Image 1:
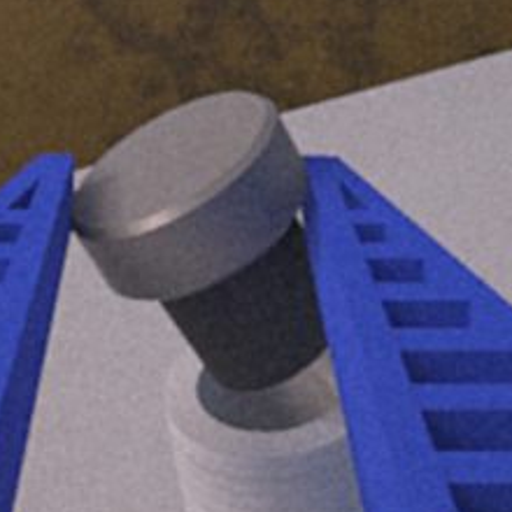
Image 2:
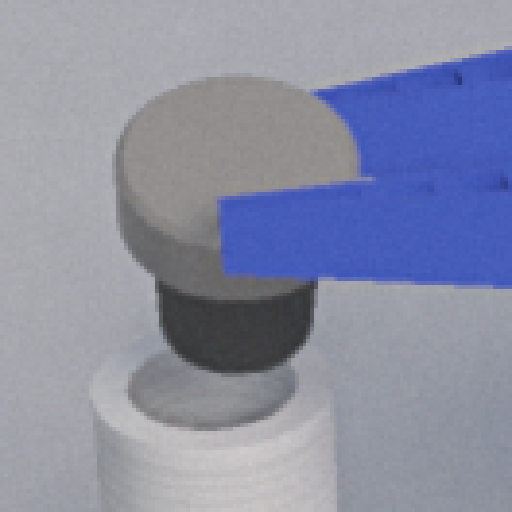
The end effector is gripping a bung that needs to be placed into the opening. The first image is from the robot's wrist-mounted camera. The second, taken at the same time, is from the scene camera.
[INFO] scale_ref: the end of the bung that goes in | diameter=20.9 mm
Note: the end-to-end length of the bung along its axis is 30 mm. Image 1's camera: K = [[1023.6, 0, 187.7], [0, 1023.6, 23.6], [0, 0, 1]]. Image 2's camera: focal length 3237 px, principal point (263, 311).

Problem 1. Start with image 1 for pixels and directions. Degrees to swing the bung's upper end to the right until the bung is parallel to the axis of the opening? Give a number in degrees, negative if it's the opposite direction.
18.5

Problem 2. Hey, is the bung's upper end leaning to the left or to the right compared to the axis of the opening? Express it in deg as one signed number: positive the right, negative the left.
-18.5

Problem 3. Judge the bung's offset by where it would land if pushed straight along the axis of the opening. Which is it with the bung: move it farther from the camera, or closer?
Move it farther from the camera, 3.6 mm.

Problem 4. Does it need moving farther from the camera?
Yes.

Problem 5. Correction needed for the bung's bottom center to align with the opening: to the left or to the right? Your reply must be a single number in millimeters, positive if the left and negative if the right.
1.0

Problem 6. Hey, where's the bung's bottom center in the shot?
(274, 335)

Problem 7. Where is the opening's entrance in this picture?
(273, 377)

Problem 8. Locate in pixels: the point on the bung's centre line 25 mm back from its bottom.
(184, 185)

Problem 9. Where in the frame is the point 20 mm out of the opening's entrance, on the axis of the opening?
(252, 250)

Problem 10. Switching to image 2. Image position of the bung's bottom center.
(236, 316)

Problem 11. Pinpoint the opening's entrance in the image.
(212, 384)

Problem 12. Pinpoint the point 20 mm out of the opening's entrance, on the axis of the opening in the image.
(203, 248)

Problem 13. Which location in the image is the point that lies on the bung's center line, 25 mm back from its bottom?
(236, 180)

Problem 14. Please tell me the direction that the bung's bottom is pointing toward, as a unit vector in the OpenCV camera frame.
[-0.01, 0.66, 0.75]

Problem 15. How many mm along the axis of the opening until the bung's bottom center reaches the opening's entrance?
9.2 mm

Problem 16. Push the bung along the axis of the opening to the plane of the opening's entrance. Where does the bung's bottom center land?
(239, 378)

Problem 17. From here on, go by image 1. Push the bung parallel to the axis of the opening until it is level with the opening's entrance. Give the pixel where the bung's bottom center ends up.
(284, 393)
